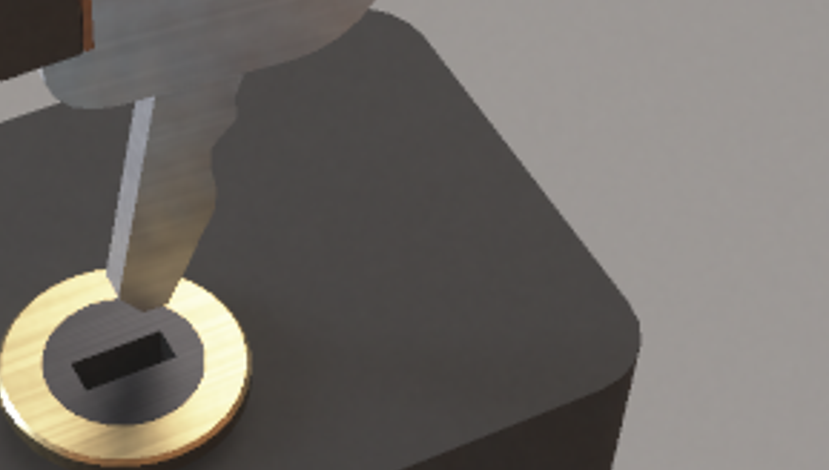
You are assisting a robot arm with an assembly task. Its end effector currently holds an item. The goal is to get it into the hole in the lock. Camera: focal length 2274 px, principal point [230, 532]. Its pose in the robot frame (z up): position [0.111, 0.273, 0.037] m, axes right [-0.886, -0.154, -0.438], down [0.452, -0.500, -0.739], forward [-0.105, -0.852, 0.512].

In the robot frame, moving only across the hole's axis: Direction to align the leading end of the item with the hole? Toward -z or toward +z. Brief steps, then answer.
Move to the right ≈ -2.4 mm, along [-0.91, -0.16, -0.38]
Move away from the viewer ≈ -3.8 mm, along [-0.37, -0.06, 0.93]
z: -2.4 × -0.38 + -3.8 × 0.93 = -2.6 mm
Answer: -z
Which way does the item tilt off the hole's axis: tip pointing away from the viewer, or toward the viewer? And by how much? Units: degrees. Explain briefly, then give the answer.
Tip at [149, 297]
30 mm back along its center line: [200, 41]
If it were straight, that would be at [136, 17]
The difference has a component of 22.4 px toward the viewer
At about 9.92 px/mm, that's 22.4 / 9.92 = 2.3 mm
Its tail end leans asin(2.3 / 30) = 4° that way, so its tip points away from the viewer
Answer: Away, 4°
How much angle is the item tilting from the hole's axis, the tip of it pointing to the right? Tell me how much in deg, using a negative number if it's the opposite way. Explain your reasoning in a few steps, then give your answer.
Tip at [149, 297]
30 mm back along its center line: [200, 41]
If it were straight, that would be at [136, 17]
The difference has a component of 62.0 px to the right
At about 14.27 px/mm, that's 62.0 / 14.27 = 4.3 mm
Its tail end leans asin(4.3 / 30) = 8° that way, so its tip points to the left
Answer: -8
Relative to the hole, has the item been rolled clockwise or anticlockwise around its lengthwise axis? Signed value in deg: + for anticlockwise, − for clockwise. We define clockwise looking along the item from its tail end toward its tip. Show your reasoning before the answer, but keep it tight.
Across its tip, its midline runs from [137, 300] to [161, 293]
Matched to the hole, that would run from [137, 300] to [161, 293]
So it's rolled about 0°
Answer: 0
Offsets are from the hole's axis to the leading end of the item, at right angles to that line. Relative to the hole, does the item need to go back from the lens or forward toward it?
Forward toward the lens, 3.8 mm.
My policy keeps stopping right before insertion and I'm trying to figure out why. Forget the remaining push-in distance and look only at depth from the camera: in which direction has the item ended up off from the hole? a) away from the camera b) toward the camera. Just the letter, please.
a
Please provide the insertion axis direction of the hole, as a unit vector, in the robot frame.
[0.17, -0.99, 0.00]
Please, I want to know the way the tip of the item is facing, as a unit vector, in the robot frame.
[0.27, -0.95, 0.12]
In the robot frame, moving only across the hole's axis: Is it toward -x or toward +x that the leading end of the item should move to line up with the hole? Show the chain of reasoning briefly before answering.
Move to the right ≈ -2.4 mm, along [-0.91, -0.16, -0.38]
Move away from the viewer ≈ -3.8 mm, along [-0.37, -0.06, 0.93]
x: -2.4 × -0.91 + -3.8 × -0.37 = 3.6 mm
Answer: +x
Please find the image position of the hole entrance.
[123, 360]
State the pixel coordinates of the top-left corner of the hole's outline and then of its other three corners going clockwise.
[70, 364], [160, 330], [176, 357], [86, 391]
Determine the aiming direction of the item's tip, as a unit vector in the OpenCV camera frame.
[-0.15, 0.51, 0.85]
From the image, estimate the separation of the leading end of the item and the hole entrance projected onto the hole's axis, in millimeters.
3.4 mm
